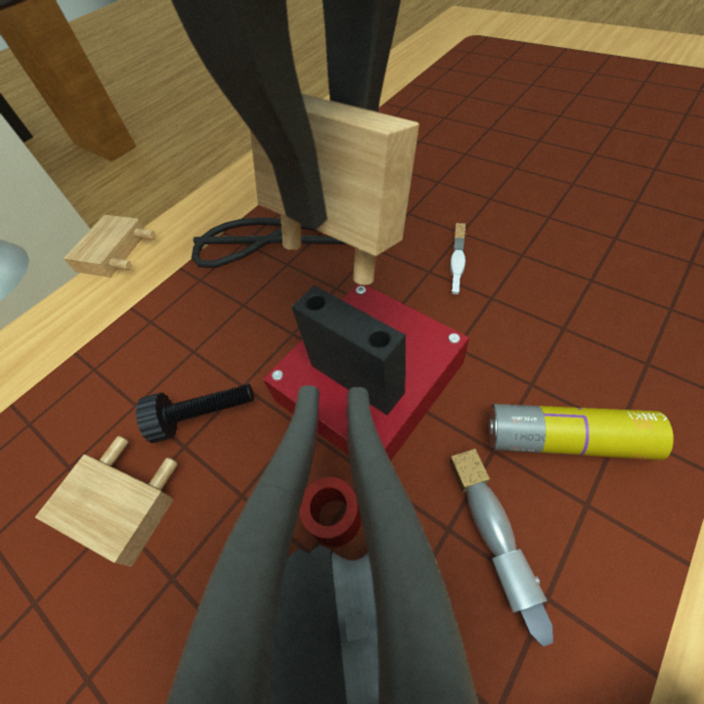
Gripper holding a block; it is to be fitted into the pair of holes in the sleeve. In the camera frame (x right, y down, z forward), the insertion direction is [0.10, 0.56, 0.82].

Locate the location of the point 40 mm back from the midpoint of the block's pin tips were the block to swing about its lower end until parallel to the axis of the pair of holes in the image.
(301, 146)
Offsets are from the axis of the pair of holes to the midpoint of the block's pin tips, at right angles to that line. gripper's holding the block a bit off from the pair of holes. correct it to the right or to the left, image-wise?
to the right
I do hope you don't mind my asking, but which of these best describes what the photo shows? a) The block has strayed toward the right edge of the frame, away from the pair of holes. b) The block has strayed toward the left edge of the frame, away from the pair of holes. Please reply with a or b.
b
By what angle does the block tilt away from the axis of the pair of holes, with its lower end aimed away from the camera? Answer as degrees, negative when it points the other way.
-12
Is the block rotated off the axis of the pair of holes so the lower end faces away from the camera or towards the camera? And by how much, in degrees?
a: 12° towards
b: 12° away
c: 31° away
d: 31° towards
a
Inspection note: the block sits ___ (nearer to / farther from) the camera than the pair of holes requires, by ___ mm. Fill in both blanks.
Farther from, 4 mm
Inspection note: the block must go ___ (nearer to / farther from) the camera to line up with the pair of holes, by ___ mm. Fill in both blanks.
Nearer to, 4 mm
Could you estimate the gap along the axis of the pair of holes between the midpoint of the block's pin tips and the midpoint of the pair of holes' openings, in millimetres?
27 mm
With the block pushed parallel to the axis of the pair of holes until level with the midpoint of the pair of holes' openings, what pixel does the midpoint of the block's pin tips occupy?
(336, 313)
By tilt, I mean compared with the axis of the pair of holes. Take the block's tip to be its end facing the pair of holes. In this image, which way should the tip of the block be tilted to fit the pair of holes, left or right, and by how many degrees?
Right, 11 degrees
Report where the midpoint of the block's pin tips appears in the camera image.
(326, 262)
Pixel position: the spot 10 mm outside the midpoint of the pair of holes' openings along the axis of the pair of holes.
(342, 302)
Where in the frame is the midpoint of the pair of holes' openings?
(346, 319)
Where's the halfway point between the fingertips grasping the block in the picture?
(334, 200)
